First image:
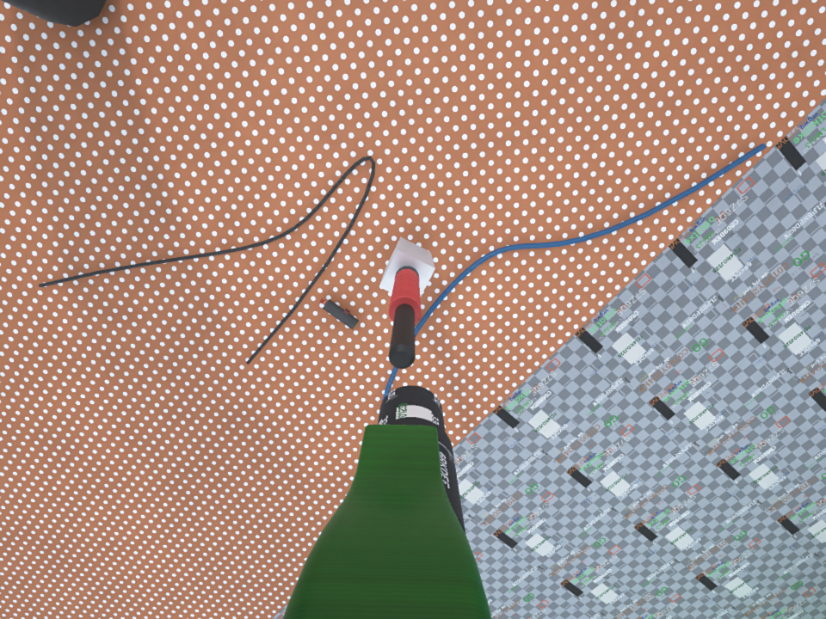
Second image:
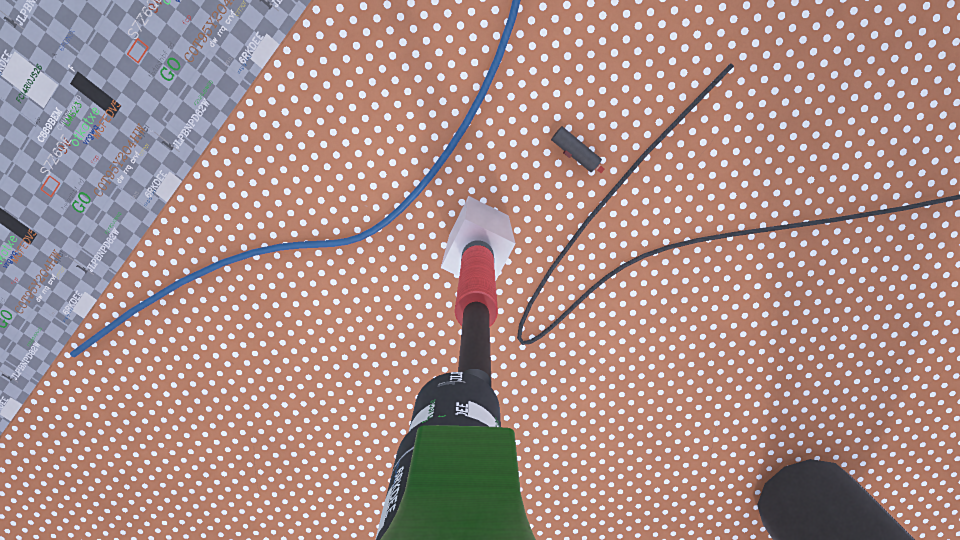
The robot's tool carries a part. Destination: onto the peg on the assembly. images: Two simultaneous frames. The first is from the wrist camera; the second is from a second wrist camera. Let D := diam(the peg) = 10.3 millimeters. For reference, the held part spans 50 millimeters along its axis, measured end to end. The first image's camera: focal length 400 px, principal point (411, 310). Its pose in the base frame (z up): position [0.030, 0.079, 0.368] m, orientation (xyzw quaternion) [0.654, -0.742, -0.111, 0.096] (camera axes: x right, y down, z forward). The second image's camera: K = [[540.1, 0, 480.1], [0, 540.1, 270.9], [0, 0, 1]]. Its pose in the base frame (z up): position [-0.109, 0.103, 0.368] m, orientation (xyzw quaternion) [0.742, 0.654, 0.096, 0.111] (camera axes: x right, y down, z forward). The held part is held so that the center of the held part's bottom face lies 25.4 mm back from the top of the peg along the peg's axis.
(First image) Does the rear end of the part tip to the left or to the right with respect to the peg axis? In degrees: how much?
0°
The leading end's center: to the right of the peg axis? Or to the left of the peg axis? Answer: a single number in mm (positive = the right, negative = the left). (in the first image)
4.0
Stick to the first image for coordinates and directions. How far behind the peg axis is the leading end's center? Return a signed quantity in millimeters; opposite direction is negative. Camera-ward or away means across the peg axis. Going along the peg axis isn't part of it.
8.0
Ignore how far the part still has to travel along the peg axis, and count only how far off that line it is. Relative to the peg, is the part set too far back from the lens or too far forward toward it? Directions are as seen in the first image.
Too far back from the lens, 8.0 mm.
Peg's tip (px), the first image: (401, 358)
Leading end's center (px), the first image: (411, 413)
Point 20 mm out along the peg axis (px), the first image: (400, 383)
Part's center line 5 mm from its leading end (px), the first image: (411, 421)
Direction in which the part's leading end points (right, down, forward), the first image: [0.00, -0.29, 0.96]
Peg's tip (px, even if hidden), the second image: (474, 387)
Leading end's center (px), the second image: (457, 409)
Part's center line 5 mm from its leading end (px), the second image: (456, 421)
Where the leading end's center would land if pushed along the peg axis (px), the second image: (461, 362)
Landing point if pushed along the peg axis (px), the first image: (411, 378)
